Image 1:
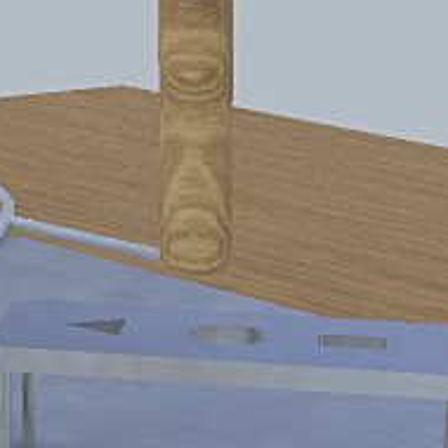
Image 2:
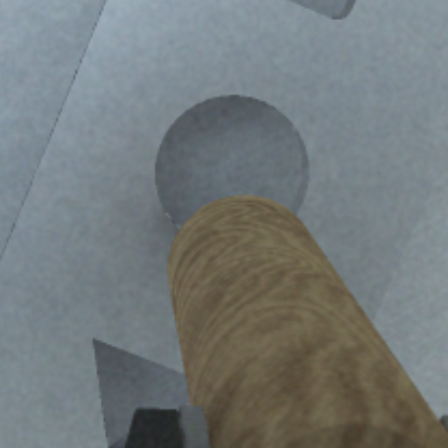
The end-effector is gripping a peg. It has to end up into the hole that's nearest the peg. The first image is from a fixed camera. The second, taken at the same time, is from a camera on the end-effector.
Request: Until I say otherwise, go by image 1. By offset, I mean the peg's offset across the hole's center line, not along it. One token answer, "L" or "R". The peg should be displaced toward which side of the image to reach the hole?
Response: R
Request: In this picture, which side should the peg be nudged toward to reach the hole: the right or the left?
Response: It should be nudged toward the right.
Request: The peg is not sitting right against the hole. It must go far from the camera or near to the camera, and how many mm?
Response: Far from the camera, by 2.9 mm.
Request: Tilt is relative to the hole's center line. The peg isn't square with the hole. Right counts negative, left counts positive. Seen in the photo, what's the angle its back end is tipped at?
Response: 2°
